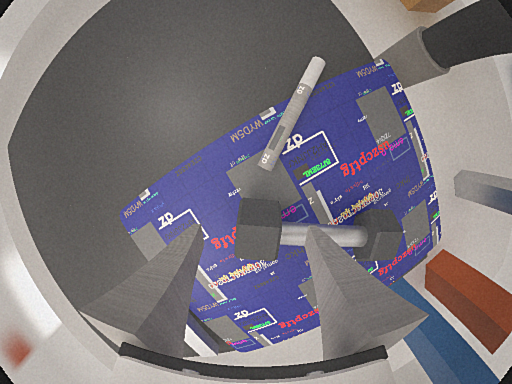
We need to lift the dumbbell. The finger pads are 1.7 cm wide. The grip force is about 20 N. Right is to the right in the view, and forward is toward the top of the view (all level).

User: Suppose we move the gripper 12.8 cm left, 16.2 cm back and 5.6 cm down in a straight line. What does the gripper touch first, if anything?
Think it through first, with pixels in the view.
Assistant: Path of the gripper's tip: [254, 235] to [162, 319]
Height above the table: 9.9 cm to 4.3 cm
Nothing is in the way.
Answer: Nothing
